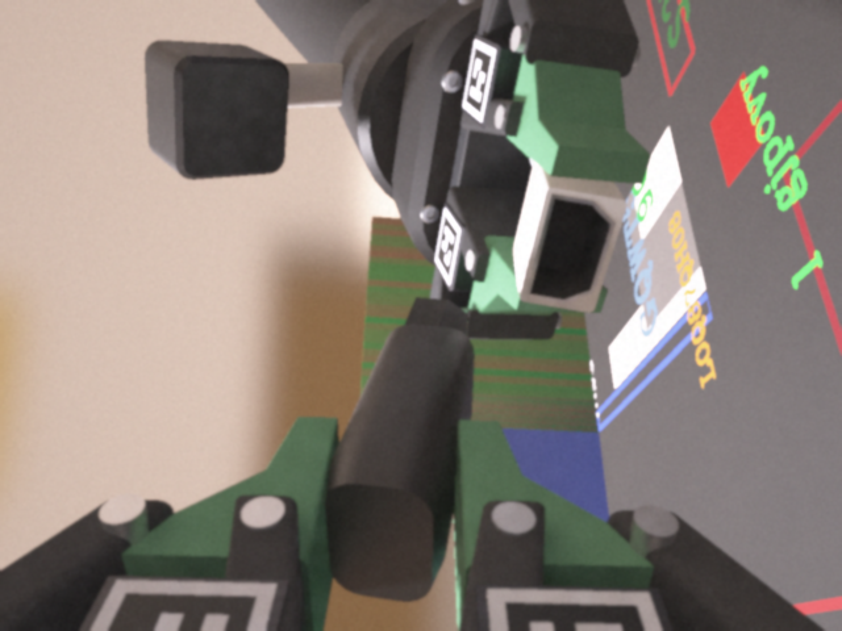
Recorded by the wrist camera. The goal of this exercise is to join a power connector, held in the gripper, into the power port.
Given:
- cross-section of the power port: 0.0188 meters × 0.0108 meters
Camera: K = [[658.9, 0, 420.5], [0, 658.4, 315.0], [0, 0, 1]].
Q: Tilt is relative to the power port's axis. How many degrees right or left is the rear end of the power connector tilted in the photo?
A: 6° left.
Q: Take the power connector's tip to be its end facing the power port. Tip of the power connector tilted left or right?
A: Right
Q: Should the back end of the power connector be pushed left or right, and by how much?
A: Right, 6°
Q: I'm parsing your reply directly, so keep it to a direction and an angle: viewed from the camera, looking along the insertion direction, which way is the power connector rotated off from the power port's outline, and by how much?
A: counterclockwise 9°
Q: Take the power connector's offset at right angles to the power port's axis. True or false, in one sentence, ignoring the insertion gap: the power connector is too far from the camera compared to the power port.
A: True, it is too far from the camera.
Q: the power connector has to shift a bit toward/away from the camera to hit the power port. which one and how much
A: toward, 15.2 mm
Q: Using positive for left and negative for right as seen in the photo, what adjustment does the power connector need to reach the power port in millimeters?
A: -25.2 mm
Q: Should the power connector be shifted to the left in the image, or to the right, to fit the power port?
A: It should be shifted to the right.
